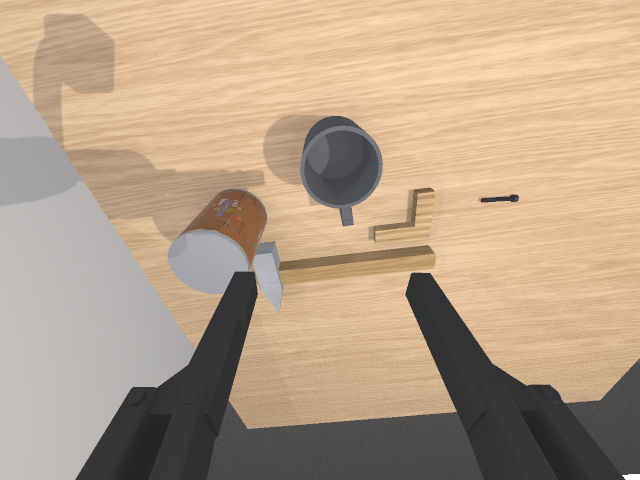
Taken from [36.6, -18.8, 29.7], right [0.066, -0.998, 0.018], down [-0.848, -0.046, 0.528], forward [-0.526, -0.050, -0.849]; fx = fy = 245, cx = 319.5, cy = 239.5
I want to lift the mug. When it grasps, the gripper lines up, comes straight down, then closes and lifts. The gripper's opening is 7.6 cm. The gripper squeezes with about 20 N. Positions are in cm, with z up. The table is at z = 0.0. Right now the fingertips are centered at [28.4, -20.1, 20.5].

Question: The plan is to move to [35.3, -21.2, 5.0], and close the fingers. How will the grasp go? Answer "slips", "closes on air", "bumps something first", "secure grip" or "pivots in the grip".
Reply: closes on air

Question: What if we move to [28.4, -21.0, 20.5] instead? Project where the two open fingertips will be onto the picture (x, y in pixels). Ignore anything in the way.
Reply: [274, 284] and [425, 285]

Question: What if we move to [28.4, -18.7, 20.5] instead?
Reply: [226, 282] and [379, 283]

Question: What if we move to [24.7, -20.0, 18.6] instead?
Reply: [264, 307] and [383, 307]

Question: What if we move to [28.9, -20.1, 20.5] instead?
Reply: [255, 276] and [410, 277]
